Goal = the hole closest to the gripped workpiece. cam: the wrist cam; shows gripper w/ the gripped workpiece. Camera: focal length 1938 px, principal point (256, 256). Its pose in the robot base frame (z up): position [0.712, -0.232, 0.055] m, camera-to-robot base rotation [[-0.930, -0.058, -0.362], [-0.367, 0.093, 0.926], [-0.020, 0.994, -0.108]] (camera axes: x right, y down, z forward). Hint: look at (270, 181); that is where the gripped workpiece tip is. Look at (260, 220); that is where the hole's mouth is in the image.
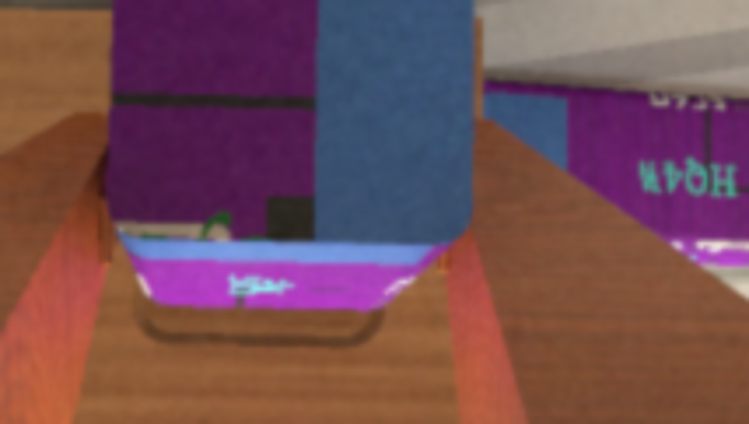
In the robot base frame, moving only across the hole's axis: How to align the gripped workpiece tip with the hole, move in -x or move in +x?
+x
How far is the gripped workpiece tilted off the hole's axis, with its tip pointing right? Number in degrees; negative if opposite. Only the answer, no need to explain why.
-1
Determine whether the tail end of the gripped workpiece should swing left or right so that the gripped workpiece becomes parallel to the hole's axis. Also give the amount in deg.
Left, 1°
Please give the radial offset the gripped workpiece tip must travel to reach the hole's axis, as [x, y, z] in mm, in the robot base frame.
[1.0, 0.4, 0.0]
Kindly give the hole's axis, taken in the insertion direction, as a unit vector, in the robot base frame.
[-0.37, 0.93, 0.00]
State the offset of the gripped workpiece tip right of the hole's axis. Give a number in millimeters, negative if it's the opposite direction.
1.1
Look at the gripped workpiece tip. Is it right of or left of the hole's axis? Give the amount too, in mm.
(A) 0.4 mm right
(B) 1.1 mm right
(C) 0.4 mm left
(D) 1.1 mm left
B
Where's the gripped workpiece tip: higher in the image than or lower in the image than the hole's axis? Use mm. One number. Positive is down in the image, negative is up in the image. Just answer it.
0.0
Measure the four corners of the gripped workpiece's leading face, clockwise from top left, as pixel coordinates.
(147, 54), (398, 59), (395, 310), (141, 304)
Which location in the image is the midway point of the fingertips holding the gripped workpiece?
(281, 142)
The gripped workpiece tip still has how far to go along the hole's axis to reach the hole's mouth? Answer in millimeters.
Can't tell exactly from nearly end-on: roughly 24 to 45 mm. A side view would help.
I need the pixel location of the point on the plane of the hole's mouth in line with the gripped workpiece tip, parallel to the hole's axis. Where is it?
(270, 220)
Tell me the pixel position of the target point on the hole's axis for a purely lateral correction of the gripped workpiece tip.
(258, 180)
